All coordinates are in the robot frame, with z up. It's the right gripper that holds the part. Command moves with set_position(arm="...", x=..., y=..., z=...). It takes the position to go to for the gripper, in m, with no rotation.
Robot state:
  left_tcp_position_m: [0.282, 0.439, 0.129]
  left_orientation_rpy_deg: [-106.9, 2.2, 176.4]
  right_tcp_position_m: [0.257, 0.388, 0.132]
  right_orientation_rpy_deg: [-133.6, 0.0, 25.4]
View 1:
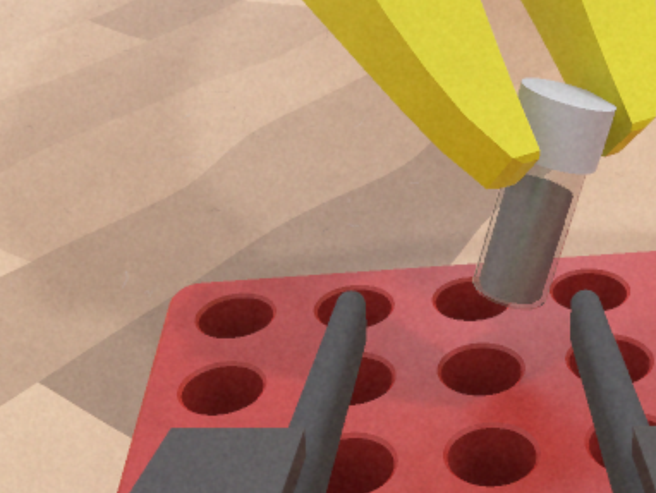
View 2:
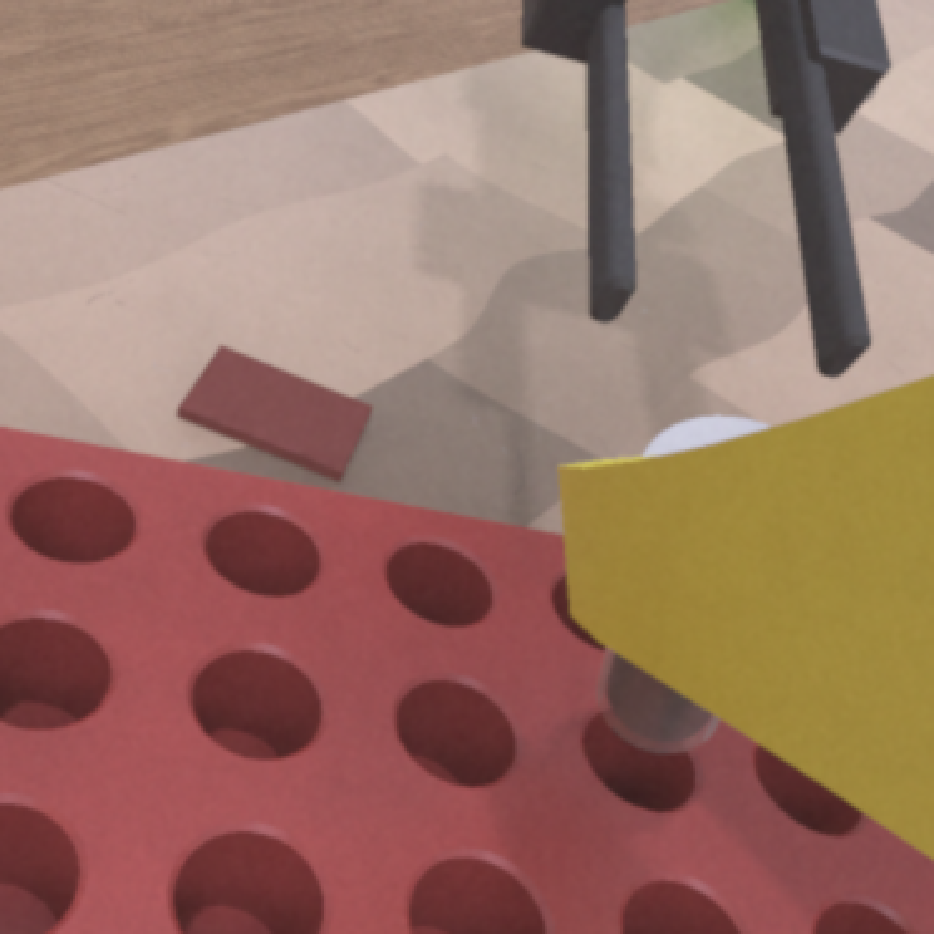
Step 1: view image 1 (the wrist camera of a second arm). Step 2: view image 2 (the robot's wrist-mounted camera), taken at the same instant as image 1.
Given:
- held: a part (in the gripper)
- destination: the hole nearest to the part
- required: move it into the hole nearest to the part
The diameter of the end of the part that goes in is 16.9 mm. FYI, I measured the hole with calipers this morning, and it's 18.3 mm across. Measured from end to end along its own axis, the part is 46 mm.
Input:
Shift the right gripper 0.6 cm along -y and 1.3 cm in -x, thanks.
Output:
set_position(arm="right", x=0.244, y=0.382, z=0.132)

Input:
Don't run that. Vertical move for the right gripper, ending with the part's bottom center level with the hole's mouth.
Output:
set_position(arm="right", x=0.257, y=0.388, z=0.115)
